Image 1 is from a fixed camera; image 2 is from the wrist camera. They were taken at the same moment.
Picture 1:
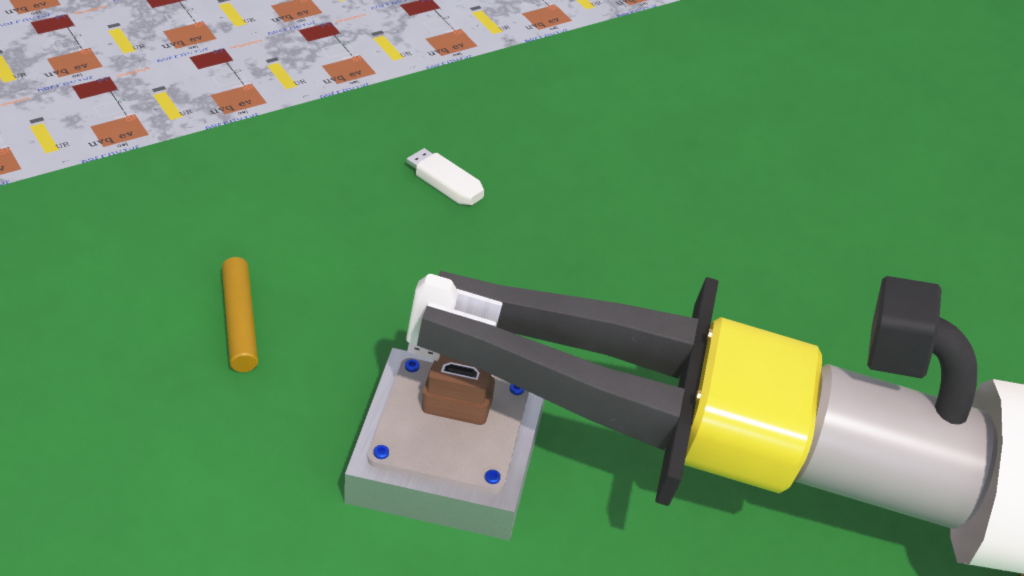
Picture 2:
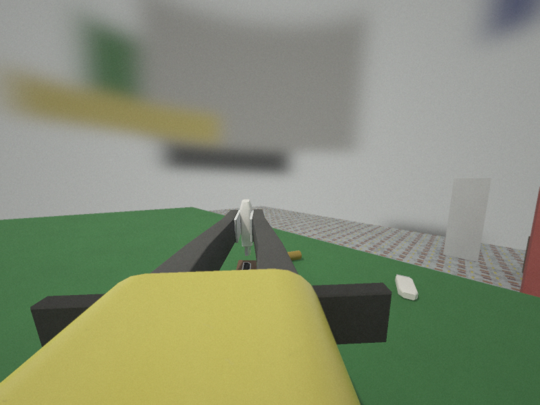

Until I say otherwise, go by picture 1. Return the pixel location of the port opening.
(460, 370)
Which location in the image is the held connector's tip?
(423, 353)
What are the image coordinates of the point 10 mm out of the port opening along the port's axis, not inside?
(462, 354)
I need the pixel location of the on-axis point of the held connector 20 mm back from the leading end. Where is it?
(430, 324)
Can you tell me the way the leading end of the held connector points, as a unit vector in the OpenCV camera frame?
[-0.17, 0.65, 0.74]
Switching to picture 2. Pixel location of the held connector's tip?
(248, 252)
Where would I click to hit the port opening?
(246, 266)
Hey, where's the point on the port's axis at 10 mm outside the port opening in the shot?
(247, 254)
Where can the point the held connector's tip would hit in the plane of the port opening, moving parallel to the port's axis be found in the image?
(247, 258)
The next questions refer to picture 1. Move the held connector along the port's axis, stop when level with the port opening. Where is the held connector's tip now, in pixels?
(423, 362)
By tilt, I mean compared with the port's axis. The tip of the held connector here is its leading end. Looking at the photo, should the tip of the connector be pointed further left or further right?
It should be pointed further right.
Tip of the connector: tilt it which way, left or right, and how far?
5° to the right
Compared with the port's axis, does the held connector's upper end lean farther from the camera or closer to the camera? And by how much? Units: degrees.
5° closer
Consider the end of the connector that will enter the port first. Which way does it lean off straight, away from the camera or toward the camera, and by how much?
Away from the camera, 5°
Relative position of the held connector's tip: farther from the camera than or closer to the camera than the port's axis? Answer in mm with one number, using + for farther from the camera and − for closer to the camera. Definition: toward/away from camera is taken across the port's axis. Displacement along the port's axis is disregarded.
2.9
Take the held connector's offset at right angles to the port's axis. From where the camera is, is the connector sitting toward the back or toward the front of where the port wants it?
back
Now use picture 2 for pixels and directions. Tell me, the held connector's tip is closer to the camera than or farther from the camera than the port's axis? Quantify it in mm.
17.1 mm farther
